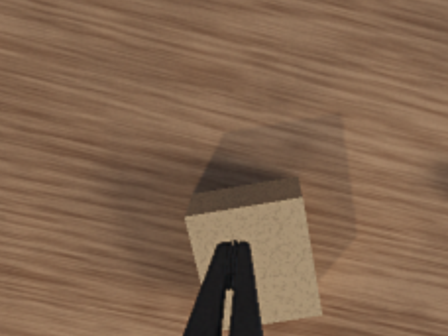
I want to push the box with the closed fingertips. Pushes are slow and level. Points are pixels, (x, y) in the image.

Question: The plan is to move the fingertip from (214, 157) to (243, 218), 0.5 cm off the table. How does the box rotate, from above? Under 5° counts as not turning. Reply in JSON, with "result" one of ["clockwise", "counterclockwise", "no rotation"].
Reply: {"result": "no rotation"}

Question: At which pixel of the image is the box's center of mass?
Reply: (256, 253)

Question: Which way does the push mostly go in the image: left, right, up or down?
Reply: down
